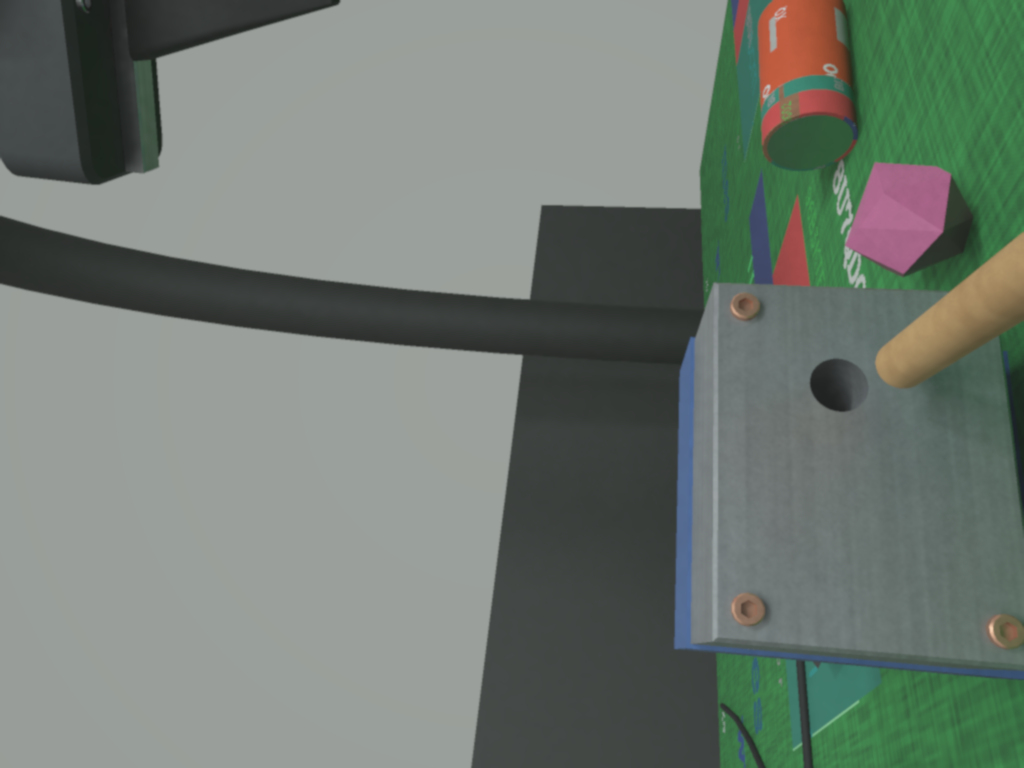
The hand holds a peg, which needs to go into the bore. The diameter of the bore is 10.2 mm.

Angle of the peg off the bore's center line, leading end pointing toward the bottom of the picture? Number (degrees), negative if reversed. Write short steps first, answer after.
Leading end at [900, 365]
30 mm back along its center line: [986, 304]
If it were straight, that would be at [986, 284]
The difference has a component of 19.6 px toward the bottom of the picture
At about 7.17 px/mm, that's 19.6 / 7.17 = 2.7 mm
Its back end leans asin(2.7 / 30) = 5° that way, so its leading end points toward the top of the picture
Answer: -5

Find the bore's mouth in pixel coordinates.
[838, 384]

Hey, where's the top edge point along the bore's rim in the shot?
[835, 358]

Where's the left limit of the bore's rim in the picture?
[809, 385]

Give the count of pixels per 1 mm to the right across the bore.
5.7

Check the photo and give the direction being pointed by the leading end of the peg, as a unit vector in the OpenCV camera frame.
[0.12, 0.24, 0.96]

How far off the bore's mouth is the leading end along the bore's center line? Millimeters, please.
10.8 mm

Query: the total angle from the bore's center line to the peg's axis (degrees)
5
